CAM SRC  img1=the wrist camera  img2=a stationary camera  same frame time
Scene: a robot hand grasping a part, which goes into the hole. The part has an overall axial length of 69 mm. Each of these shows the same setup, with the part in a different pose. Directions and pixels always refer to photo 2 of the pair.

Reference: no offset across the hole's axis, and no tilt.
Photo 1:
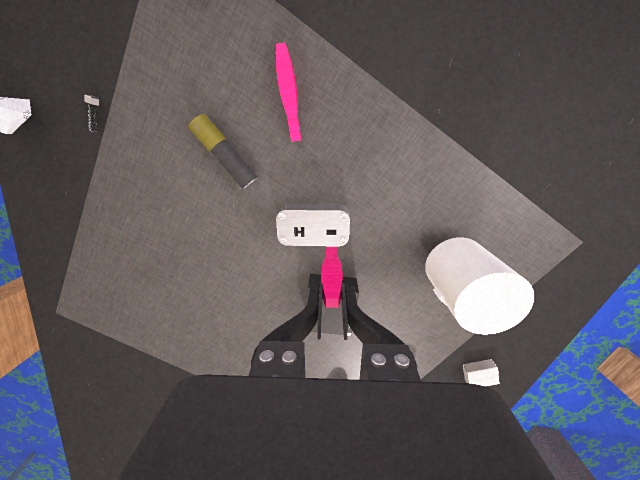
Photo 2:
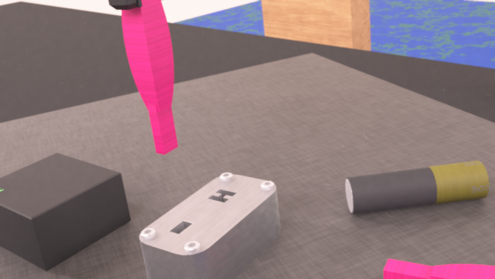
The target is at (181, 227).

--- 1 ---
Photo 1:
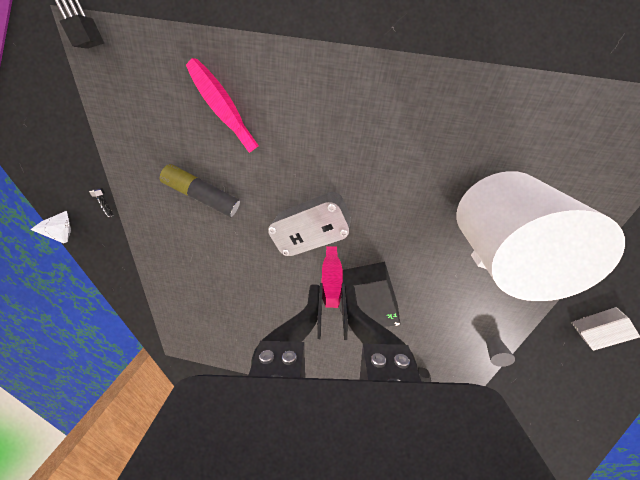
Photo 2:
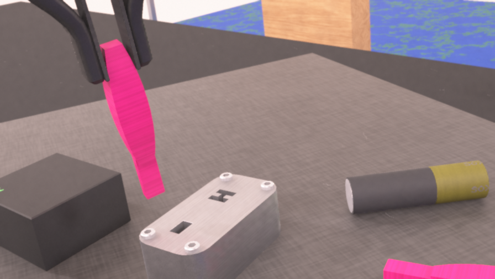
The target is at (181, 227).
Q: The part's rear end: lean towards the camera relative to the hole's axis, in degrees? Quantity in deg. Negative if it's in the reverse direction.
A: 9
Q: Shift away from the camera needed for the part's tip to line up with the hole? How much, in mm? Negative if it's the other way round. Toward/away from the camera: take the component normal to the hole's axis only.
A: -8.6
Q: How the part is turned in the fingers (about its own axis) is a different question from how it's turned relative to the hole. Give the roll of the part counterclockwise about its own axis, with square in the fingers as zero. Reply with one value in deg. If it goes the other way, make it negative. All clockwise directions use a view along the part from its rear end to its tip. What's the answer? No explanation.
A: -2
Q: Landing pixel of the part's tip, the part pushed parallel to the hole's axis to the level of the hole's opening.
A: (159, 221)

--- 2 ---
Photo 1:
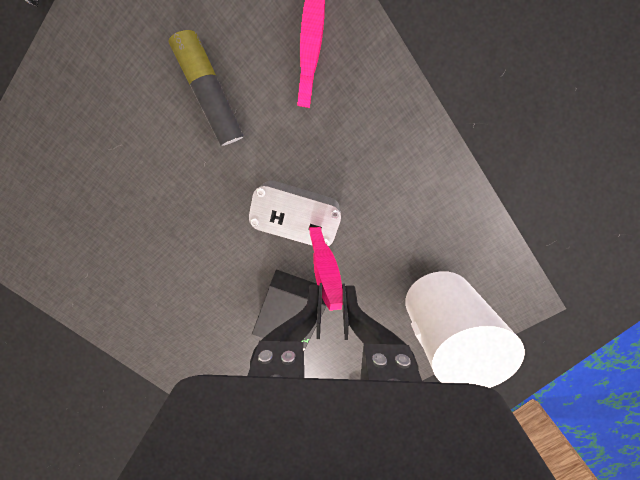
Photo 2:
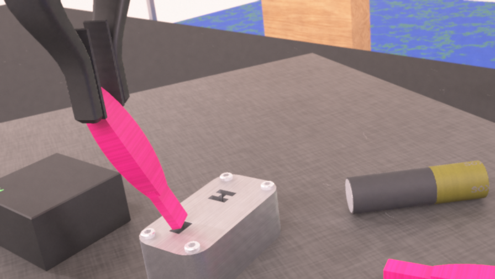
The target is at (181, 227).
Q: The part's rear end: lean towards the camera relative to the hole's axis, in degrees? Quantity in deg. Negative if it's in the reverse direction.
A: 3
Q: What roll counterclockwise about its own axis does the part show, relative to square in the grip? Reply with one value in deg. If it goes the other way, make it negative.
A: -5
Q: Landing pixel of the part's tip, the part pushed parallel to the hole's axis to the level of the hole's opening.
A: (181, 227)

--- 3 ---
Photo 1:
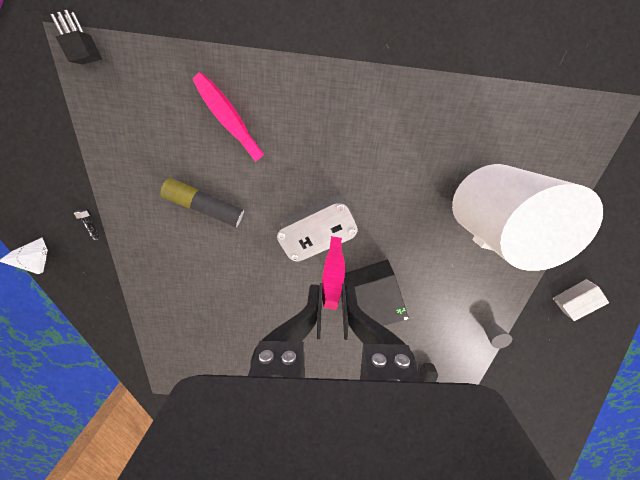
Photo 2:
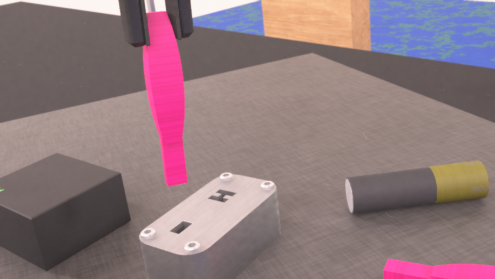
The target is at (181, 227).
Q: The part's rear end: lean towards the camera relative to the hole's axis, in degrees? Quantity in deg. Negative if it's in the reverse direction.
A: -7
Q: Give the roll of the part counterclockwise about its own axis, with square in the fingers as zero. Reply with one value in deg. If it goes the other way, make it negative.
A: -8
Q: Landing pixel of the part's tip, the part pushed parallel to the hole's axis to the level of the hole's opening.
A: (184, 226)

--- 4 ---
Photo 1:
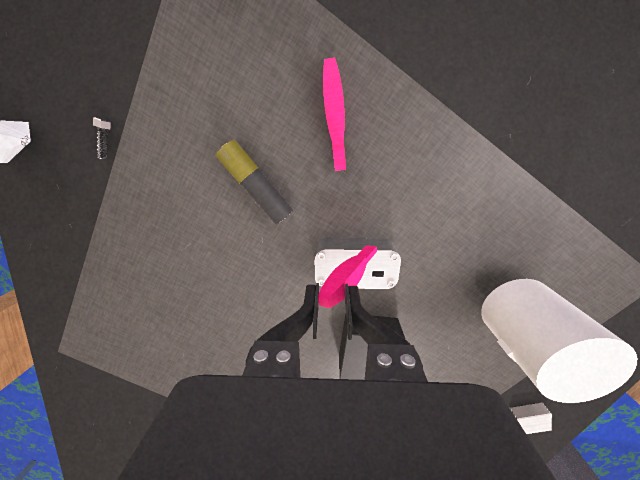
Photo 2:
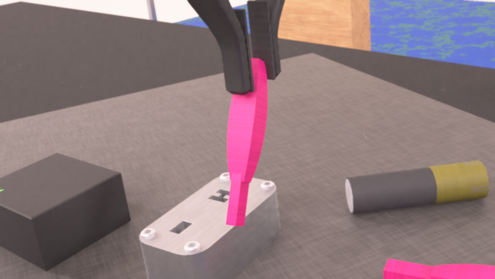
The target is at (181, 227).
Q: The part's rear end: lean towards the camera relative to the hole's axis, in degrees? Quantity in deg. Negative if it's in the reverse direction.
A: -26
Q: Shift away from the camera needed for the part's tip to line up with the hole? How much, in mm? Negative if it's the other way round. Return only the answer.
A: 10.4
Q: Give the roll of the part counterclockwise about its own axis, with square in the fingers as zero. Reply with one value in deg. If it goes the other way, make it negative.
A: 11
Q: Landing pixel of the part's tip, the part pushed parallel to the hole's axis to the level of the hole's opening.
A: (235, 230)

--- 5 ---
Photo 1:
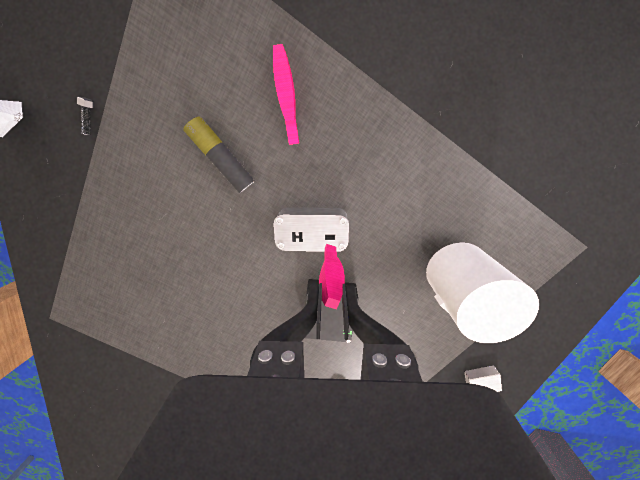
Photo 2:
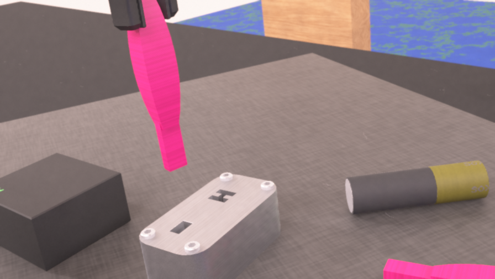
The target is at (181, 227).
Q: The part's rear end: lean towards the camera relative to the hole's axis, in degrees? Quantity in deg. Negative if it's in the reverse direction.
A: 0
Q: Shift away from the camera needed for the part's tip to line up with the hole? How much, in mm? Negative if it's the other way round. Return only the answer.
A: 2.5
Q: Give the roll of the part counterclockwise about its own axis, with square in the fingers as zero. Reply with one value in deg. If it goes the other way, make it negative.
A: -19
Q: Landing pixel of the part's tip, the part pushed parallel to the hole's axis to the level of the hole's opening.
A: (186, 229)
